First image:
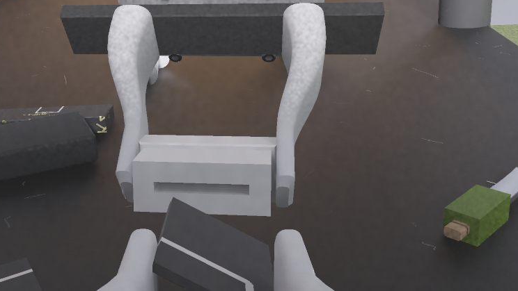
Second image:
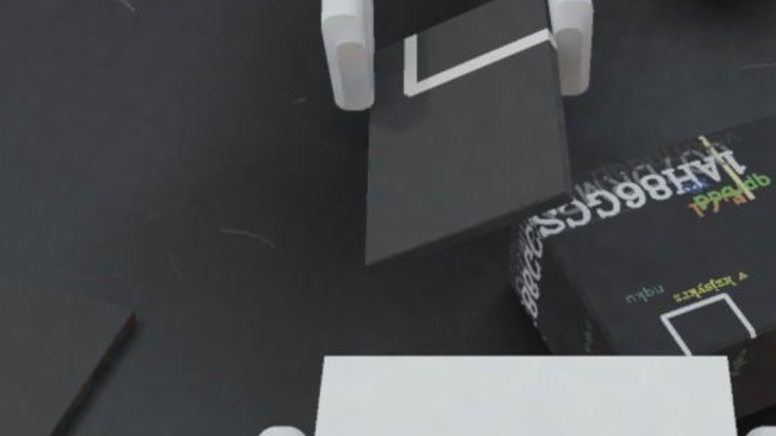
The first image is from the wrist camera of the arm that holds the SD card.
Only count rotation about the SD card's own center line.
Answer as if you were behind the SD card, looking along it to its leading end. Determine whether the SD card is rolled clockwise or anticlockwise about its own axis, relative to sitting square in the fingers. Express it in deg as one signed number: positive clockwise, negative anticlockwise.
+28
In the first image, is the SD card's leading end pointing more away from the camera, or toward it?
Away
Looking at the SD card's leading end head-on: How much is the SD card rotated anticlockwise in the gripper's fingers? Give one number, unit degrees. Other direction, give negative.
+28
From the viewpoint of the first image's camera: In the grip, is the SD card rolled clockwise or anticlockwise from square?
Clockwise
